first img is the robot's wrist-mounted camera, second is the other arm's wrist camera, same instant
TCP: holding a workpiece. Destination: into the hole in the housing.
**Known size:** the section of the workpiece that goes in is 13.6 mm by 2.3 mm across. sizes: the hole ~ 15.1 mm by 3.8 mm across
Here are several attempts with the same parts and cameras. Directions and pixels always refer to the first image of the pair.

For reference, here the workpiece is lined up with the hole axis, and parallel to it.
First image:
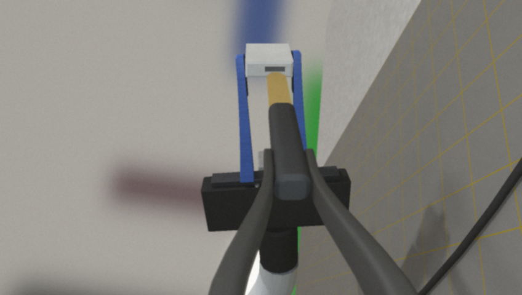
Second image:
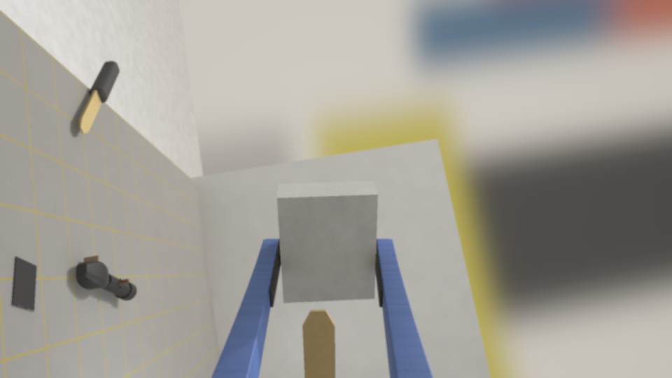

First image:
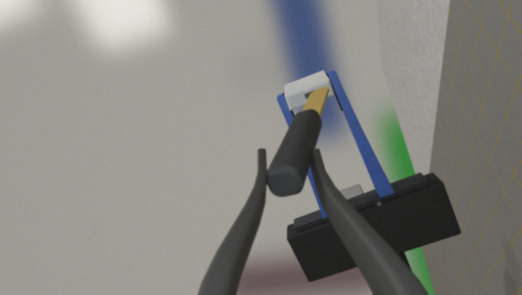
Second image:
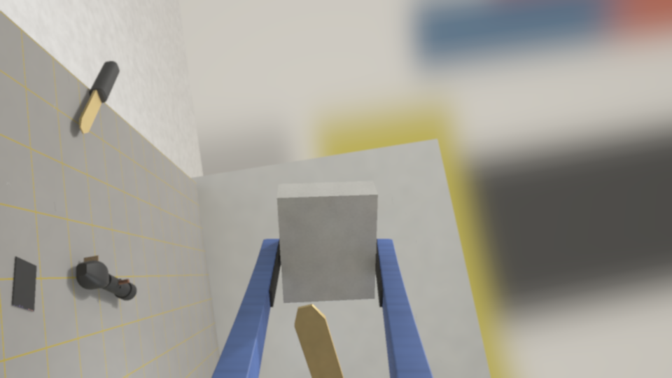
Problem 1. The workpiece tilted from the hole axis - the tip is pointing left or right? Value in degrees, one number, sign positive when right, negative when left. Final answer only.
12

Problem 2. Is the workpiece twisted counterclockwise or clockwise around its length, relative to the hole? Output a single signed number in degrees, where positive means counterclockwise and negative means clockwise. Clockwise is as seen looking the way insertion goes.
1
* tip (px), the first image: [321, 88]

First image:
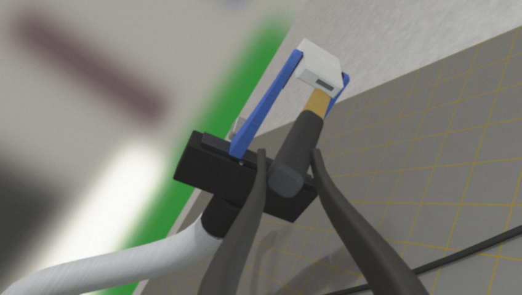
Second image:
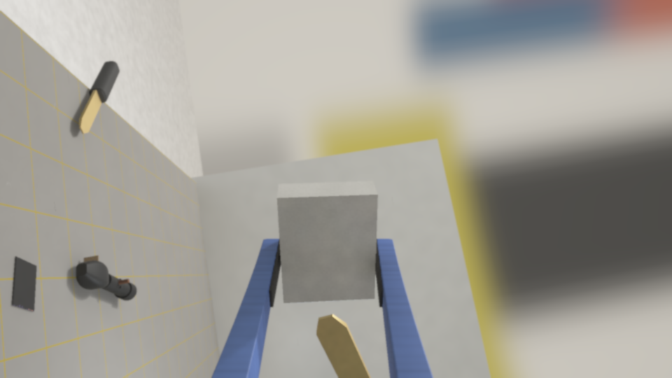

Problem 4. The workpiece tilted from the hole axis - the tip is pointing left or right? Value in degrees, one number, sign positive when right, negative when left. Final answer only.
8

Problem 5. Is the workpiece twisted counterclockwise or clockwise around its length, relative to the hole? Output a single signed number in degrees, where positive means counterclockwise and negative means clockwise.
4
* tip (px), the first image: [323, 91]

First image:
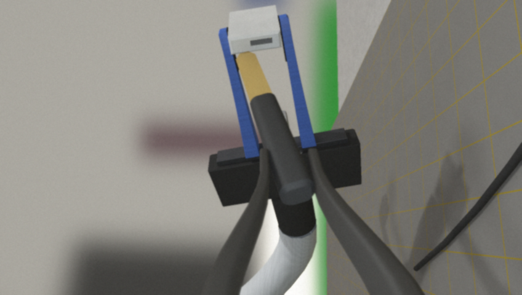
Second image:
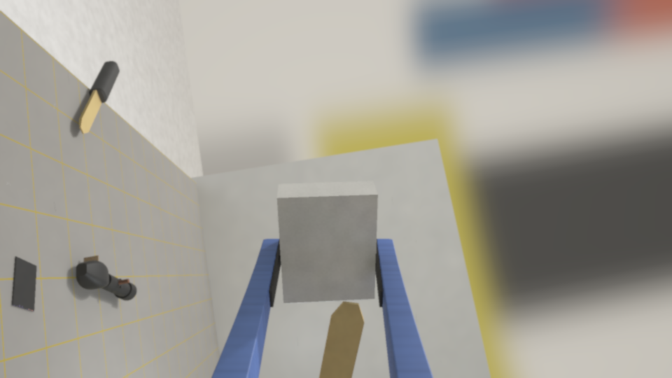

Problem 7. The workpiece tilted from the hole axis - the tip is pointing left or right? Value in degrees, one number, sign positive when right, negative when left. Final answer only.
-10

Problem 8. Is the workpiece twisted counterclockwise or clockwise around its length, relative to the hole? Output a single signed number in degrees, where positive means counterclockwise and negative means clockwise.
3
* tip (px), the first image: [243, 52]

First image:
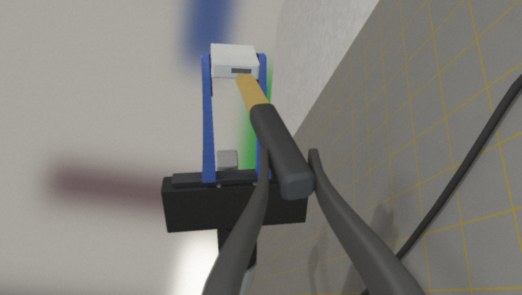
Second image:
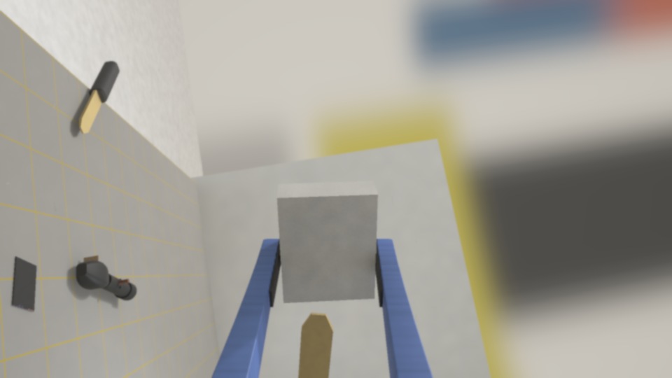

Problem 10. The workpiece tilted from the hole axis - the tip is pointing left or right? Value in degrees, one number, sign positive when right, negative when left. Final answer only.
-5

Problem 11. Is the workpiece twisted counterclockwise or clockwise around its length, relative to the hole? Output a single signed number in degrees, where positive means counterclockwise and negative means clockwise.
5
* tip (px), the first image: [242, 74]
